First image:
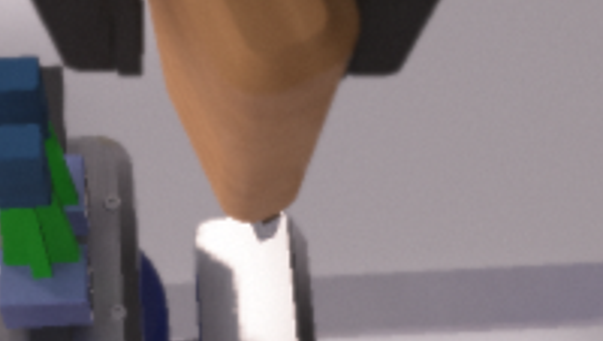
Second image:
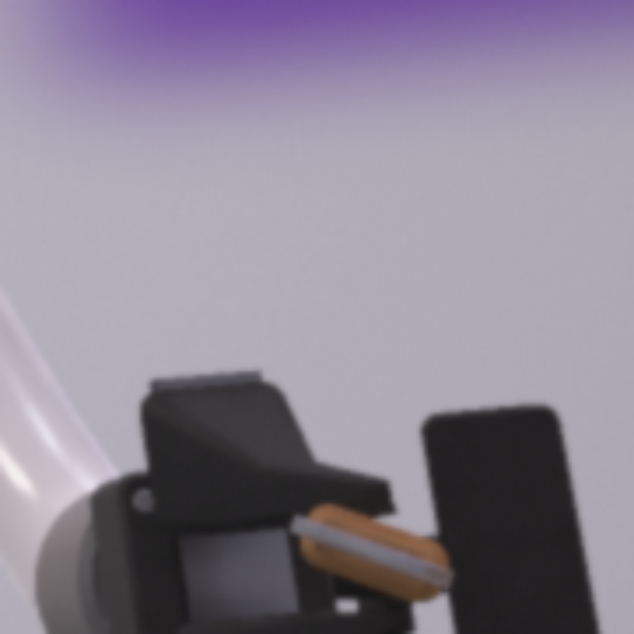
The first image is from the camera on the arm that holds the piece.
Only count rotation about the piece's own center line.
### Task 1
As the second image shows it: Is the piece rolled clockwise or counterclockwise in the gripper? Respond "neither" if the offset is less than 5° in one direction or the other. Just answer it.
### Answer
Clockwise
